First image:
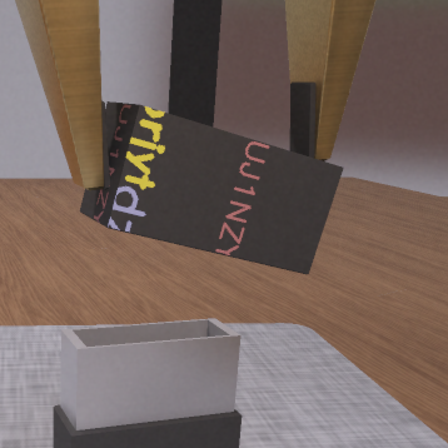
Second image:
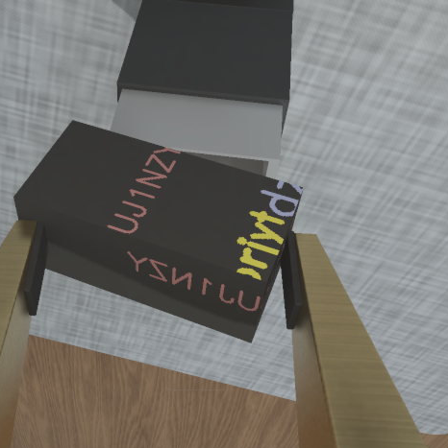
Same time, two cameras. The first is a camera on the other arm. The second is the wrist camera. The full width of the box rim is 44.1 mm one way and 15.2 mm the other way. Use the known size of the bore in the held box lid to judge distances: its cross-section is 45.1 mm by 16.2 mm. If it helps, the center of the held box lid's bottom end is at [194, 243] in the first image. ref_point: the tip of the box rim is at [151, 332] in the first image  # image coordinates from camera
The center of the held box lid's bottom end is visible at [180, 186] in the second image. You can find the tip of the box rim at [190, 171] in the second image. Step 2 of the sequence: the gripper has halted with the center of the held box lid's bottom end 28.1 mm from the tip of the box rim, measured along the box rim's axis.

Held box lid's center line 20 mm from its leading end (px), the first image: [220, 154]
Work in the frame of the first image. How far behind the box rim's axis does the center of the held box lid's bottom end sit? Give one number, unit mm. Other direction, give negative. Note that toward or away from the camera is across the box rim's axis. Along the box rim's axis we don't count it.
-21
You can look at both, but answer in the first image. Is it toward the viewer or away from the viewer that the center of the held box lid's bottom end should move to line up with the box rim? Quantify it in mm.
Away, 21 mm
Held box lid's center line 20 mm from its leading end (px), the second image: [142, 254]
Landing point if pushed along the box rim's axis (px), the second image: [195, 102]
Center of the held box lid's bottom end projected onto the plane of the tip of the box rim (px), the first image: [186, 362]
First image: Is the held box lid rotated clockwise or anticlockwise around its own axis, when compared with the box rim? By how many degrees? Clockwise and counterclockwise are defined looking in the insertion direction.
0.0°
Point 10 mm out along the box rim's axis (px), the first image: [152, 295]
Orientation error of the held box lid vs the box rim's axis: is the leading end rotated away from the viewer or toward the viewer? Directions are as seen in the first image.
Toward
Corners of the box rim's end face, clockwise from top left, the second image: [106, 140], [280, 159], [270, 201], [108, 182]
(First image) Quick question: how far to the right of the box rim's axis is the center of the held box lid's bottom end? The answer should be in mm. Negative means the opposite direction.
9
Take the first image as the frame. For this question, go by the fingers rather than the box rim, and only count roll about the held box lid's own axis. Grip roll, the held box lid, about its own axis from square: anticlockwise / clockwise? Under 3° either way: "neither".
neither
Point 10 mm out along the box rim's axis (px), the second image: [185, 198]
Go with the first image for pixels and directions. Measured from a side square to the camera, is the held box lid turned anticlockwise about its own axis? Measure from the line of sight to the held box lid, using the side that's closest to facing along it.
Yes
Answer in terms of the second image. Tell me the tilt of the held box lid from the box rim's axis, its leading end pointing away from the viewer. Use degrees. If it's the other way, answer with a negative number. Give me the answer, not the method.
-1.3
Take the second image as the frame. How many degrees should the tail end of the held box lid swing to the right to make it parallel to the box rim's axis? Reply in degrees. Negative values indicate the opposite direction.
14.0
